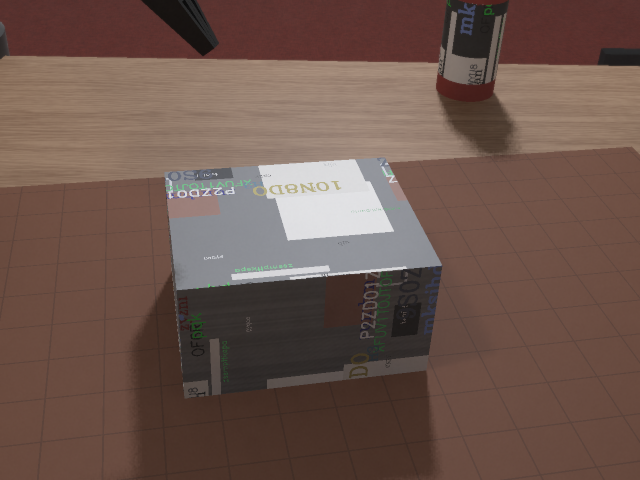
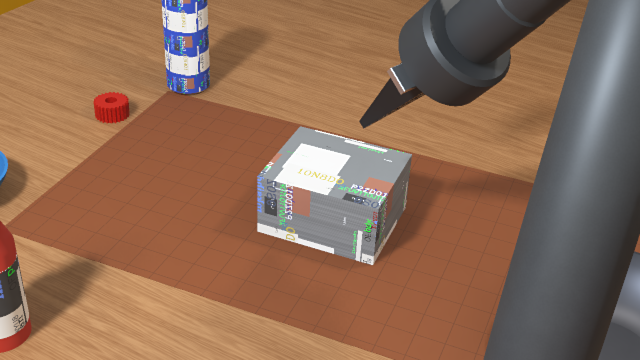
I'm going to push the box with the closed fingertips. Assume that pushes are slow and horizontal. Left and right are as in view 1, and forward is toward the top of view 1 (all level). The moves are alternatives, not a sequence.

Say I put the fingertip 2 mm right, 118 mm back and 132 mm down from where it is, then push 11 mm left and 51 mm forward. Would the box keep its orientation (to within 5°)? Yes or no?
No

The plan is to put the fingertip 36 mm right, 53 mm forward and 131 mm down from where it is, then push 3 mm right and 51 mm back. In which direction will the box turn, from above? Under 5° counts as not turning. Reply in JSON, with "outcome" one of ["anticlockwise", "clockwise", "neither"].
{"outcome": "neither"}

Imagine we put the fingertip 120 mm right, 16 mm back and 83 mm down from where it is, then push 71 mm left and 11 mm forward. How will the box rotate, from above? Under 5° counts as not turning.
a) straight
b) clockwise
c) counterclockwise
c

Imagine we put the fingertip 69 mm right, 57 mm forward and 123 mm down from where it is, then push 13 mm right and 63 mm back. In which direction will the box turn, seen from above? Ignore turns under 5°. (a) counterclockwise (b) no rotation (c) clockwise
c

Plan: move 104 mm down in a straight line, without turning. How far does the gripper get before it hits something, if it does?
About 71 mm

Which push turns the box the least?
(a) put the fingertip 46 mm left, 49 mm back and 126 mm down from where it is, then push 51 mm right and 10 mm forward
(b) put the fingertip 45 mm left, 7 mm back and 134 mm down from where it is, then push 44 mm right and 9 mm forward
(a)

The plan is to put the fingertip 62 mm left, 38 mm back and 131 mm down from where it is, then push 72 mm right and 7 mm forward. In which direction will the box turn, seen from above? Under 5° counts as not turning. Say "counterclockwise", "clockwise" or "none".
none

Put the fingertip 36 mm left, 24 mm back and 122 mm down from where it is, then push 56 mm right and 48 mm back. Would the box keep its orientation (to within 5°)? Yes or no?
No

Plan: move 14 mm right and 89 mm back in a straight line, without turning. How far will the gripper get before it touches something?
All the way

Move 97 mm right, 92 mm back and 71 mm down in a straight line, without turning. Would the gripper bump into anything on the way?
No
